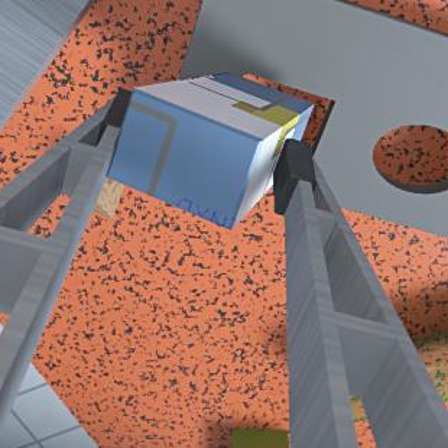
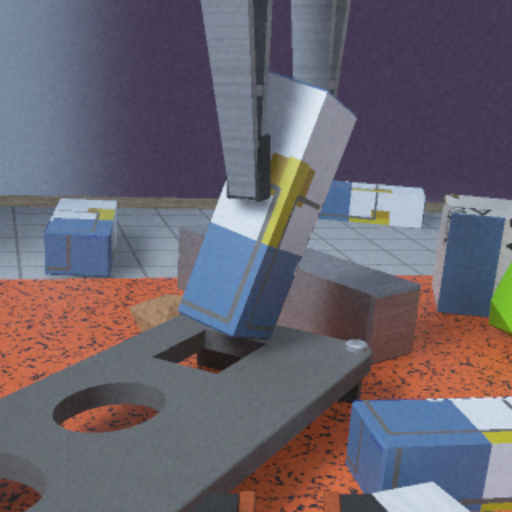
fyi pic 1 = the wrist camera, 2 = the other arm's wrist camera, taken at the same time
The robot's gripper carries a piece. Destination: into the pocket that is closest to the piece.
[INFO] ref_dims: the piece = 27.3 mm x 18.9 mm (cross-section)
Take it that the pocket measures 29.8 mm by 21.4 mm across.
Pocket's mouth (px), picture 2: (211, 350)
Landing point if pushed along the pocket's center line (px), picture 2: (223, 344)
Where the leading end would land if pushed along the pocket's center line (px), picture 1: (261, 109)

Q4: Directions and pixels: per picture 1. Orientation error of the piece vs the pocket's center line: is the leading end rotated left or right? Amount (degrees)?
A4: Right, 12°

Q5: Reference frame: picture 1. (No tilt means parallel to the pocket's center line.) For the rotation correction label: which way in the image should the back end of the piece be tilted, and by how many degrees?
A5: Right, 12°
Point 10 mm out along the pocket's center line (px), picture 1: (280, 130)
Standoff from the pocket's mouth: 6 mm
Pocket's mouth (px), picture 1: (279, 117)
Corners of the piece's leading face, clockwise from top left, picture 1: (231, 74), (311, 105), (291, 159), (213, 128)
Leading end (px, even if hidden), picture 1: (261, 116)

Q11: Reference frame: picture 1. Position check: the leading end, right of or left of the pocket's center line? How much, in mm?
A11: Left, 5 mm
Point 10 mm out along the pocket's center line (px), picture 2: (212, 317)
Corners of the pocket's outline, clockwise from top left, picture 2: (151, 357), (205, 329), (266, 344), (217, 374)

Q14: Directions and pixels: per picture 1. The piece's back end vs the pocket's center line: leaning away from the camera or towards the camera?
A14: Towards

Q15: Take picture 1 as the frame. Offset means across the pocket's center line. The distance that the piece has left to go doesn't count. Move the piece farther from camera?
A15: Yes

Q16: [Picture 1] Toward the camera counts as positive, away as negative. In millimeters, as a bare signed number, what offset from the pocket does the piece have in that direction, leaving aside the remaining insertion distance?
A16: 3
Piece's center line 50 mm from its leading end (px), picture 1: (213, 142)
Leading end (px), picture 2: (224, 326)
